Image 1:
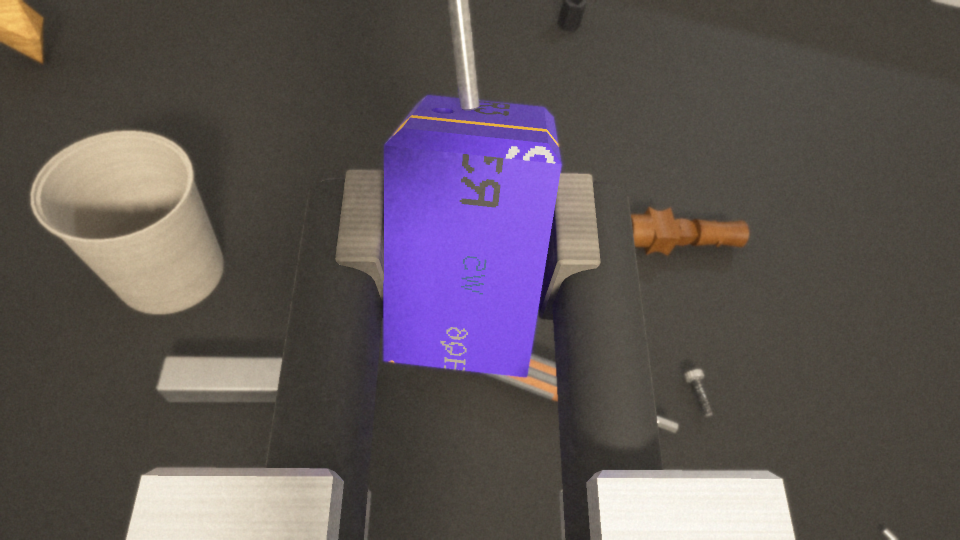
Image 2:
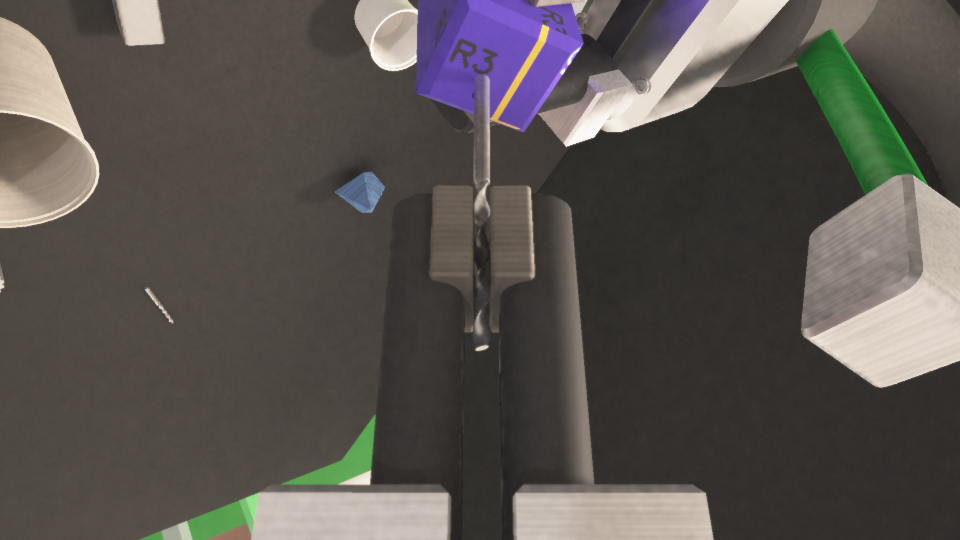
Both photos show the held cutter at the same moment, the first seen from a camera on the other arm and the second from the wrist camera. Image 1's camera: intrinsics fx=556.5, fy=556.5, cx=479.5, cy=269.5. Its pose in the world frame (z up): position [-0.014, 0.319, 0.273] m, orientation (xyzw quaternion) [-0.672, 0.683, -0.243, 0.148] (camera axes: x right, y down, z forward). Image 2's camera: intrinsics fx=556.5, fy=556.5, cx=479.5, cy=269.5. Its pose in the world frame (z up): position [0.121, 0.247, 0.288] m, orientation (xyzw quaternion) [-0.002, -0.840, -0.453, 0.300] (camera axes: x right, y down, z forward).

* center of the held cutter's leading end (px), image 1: (470, 108)
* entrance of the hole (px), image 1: (442, 110)
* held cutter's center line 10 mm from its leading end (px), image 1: (462, 40)
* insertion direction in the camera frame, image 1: [-0.08, 0.87, 0.49]
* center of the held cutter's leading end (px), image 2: (481, 78)
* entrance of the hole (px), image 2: (480, 96)
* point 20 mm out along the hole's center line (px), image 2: (486, 161)
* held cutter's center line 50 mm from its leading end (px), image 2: (481, 308)
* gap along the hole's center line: 0.4 mm
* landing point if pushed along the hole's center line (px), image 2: (481, 77)
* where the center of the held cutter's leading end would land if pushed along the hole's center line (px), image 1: (469, 110)

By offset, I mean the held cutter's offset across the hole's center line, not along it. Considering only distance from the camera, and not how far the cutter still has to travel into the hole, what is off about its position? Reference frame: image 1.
It is too far from the camera

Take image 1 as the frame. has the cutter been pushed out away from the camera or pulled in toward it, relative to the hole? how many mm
pushed out away from the camera, 1.3 mm

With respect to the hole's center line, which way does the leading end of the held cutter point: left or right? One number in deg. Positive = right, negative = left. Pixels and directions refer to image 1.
11

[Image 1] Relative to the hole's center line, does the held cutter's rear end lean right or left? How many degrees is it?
left, 11 degrees

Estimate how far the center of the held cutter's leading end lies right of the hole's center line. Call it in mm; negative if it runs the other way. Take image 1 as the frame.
4.2
